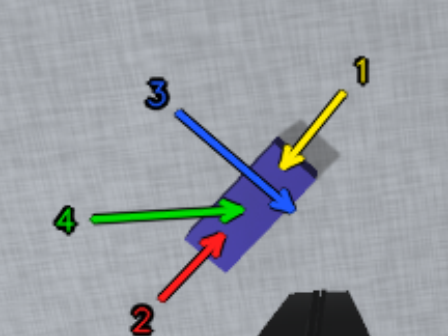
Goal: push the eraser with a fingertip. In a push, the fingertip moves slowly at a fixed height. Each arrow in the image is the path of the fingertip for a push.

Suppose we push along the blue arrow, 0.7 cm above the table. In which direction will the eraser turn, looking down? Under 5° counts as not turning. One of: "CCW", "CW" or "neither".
CW
